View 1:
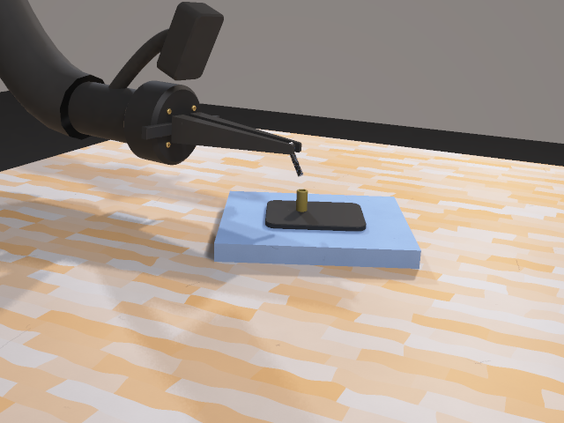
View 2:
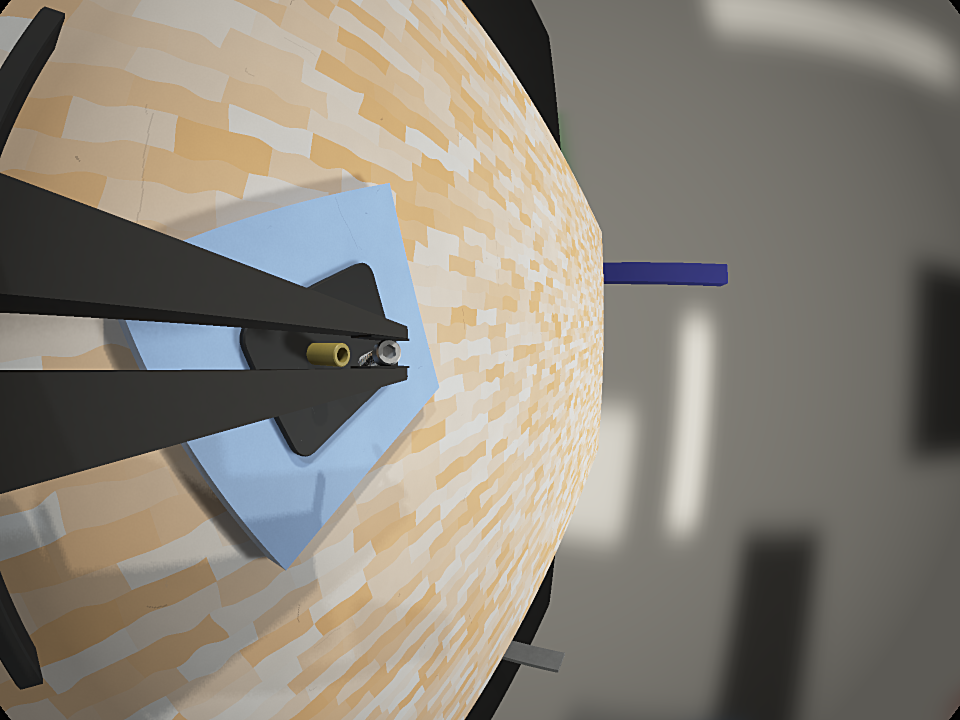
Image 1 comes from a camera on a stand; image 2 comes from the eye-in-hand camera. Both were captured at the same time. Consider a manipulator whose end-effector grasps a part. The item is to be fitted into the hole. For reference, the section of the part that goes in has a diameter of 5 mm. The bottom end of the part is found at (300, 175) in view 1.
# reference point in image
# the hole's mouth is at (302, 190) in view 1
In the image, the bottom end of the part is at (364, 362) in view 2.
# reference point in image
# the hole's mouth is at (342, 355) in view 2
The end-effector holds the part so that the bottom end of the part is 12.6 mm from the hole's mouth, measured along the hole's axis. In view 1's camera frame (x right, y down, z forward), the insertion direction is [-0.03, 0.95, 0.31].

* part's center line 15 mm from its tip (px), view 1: (293, 158)
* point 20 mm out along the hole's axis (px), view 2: (382, 356)
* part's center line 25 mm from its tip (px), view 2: (386, 352)
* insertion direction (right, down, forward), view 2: [-0.91, -0.04, 0.42]
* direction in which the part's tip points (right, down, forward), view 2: [-0.54, 0.12, 0.83]
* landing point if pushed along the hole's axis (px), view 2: (340, 360)
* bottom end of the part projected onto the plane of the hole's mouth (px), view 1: (300, 190)
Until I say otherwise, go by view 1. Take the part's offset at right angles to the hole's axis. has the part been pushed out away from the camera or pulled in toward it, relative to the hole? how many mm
pulled in toward the camera, 1.5 mm
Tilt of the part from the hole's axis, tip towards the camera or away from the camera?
towards
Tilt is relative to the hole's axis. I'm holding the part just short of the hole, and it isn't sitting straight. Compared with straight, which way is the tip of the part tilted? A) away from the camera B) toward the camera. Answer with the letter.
B
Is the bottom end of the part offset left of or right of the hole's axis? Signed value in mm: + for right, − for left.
-1.7
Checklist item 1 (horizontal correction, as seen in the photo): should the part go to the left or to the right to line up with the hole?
Right
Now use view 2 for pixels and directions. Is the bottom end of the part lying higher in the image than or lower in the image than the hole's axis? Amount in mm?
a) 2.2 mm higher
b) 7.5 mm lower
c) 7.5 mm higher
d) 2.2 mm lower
d
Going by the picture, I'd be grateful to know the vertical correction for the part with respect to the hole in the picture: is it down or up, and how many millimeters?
Up, 2.2 mm
